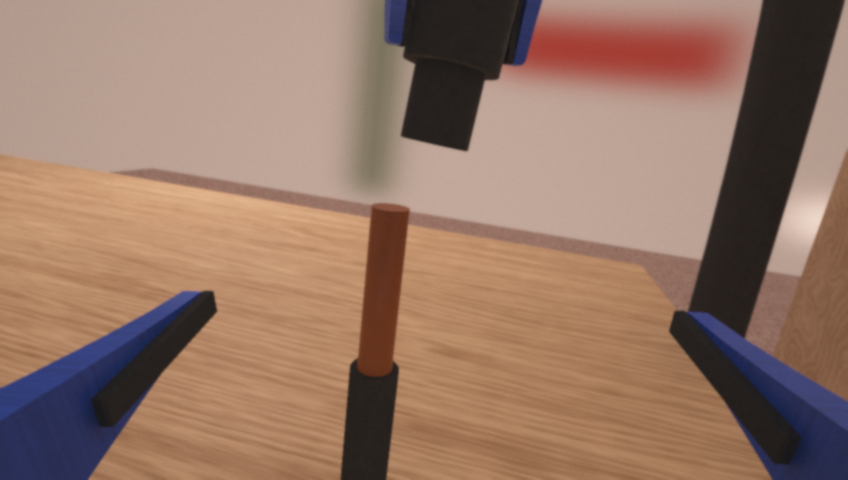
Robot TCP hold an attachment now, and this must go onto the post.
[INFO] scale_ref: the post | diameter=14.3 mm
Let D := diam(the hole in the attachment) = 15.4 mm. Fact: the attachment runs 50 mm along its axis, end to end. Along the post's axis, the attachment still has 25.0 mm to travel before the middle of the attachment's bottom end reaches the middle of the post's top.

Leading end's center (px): (434, 144)
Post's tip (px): (390, 207)
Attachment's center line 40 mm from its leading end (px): (461, 18)
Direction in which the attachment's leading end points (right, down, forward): [-0.22, 0.95, 0.23]
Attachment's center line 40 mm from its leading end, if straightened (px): (449, 14)
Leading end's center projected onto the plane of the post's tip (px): (425, 216)

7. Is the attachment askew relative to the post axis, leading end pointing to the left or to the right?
Left

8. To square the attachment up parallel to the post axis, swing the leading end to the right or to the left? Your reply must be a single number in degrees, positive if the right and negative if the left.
6

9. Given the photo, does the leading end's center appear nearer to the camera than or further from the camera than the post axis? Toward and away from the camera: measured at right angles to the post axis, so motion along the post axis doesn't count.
Nearer

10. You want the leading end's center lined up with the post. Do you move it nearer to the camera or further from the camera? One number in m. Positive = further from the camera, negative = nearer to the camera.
0.0086

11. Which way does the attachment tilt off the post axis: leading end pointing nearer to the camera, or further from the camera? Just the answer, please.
Nearer

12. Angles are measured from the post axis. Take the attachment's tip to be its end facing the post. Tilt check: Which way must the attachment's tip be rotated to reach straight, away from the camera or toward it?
The tip must be rotated 2° away from the camera.
